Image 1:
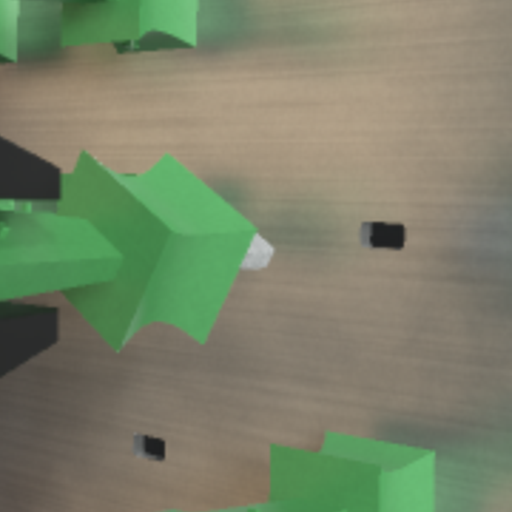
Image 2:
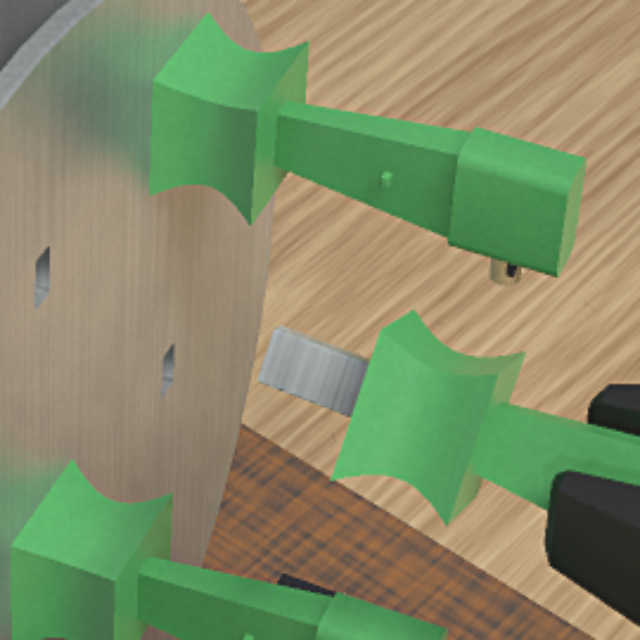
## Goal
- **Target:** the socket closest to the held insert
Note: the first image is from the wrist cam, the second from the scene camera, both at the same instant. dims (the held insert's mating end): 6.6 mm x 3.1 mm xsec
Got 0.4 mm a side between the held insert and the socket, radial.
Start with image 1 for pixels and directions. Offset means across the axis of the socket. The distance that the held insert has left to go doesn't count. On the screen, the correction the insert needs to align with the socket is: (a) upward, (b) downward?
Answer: (a) upward
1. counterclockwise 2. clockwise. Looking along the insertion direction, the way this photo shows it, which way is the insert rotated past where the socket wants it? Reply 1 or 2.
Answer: 2
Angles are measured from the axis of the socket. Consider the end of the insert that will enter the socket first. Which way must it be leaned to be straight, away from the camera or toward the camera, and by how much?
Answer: Away from the camera, 5°
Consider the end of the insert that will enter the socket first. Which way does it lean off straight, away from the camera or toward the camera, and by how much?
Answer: Toward the camera, 5°
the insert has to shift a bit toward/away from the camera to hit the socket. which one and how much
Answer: toward, 2 mm
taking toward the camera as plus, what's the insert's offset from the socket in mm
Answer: -2 mm
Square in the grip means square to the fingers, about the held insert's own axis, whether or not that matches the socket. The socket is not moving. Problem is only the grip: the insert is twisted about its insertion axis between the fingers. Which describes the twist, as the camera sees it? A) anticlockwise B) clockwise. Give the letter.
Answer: B
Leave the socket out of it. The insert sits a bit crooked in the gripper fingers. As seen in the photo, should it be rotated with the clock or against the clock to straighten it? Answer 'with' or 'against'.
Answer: against
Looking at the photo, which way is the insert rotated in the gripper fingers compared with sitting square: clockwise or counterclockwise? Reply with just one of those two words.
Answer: clockwise
